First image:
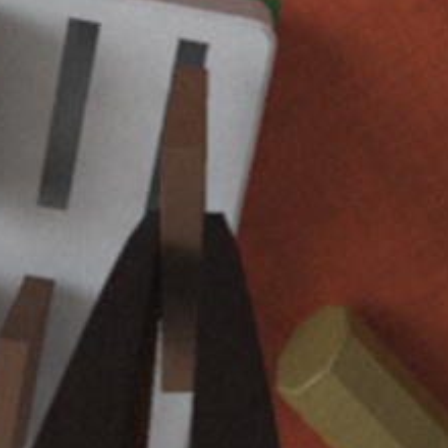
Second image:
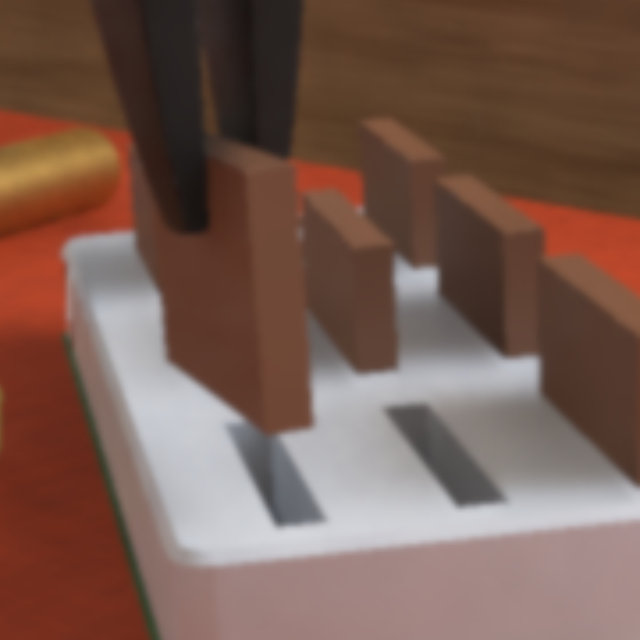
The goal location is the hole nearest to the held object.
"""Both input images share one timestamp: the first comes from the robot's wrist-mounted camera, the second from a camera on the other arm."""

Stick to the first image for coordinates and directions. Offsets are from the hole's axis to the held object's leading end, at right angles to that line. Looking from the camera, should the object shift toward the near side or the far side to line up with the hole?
Near side
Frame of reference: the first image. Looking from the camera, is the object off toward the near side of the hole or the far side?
Far side
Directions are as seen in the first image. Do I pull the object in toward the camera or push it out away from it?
Pull it in toward the camera, 1.6 mm.
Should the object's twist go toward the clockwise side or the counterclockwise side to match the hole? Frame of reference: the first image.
clockwise
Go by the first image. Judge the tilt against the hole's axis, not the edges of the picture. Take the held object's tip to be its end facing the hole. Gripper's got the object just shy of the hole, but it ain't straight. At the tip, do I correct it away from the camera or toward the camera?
Away
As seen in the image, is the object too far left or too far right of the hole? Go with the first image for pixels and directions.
Too far right
